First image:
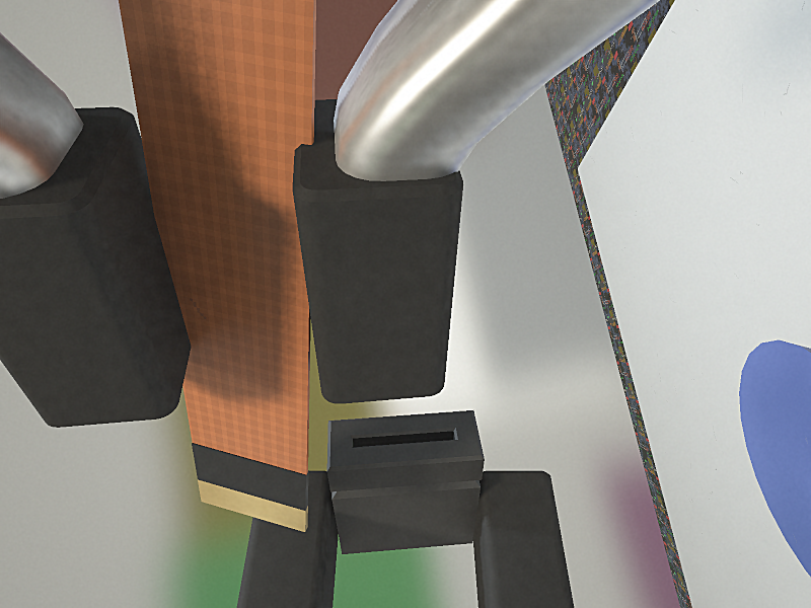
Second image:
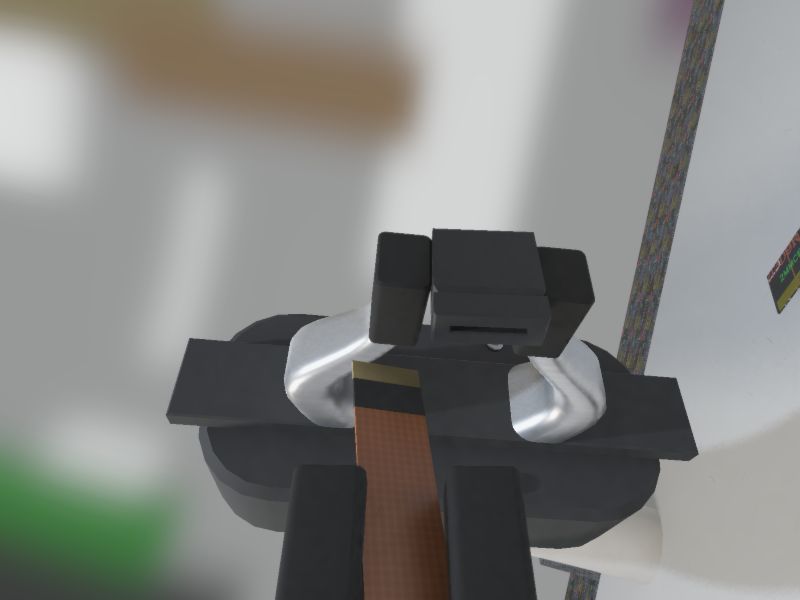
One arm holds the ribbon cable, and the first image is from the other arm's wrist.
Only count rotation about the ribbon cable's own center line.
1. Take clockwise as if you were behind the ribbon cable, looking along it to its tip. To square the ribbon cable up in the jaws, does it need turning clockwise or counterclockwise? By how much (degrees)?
20° counterclockwise
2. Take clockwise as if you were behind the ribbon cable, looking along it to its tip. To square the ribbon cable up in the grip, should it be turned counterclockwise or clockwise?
Counterclockwise
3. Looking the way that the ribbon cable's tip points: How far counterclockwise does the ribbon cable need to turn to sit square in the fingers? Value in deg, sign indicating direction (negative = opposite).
20
